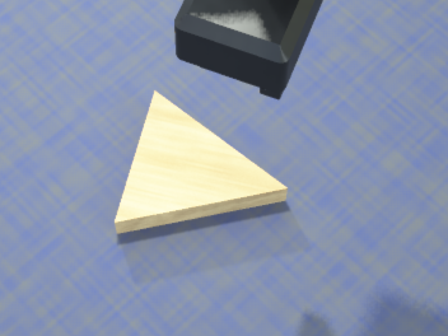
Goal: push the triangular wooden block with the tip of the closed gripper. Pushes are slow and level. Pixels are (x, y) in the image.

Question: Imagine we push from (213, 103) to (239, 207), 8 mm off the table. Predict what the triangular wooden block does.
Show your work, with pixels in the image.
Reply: In the image, it goes mostly down.
The center of mass is at (185, 172).
The push's line passes right of the center of mass.
Pushing down, right of the center of mass, turns it clockwise.
Answer: It slides, and turns clockwise by about 30° (seen from above).
